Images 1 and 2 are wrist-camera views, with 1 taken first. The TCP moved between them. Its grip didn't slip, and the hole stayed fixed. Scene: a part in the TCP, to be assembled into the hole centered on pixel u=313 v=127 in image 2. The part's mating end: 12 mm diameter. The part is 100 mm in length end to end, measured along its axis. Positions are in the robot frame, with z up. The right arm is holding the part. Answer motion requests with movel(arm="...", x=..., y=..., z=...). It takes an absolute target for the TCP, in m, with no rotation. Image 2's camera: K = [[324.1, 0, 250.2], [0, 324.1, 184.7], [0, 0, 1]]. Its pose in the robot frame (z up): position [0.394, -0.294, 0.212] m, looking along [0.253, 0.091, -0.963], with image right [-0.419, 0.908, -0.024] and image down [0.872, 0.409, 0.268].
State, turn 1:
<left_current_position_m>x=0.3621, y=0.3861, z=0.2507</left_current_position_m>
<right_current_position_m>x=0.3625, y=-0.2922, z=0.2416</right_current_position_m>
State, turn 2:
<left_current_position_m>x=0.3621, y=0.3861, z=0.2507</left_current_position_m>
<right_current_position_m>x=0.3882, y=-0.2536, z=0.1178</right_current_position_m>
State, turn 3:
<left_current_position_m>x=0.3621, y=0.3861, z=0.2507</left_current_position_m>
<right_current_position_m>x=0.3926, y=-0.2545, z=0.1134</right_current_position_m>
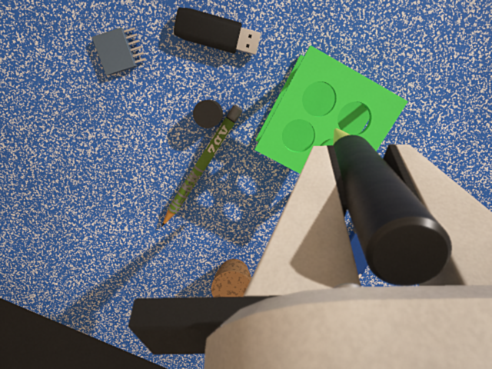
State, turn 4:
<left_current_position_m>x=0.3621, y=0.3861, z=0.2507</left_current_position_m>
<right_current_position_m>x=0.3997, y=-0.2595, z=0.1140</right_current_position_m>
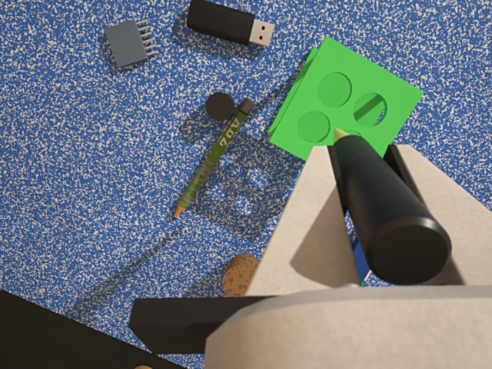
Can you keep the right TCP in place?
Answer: movel(arm="right", x=0.3997, y=-0.2595, z=0.1140)

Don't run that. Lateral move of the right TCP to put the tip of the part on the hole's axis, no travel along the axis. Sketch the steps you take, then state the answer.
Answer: Now at x=0.3997, y=-0.2595, z=0.1140
Move by x=0.0033, y=-0.0067, z=0.0000
x: 0.3997 + 0.0033 = 0.4030
y: -0.2595 - 0.0067 = -0.2662
z: 0.1140 + 0.0000 = 0.1140
Answer: movel(arm="right", x=0.4030, y=-0.2662, z=0.1140)
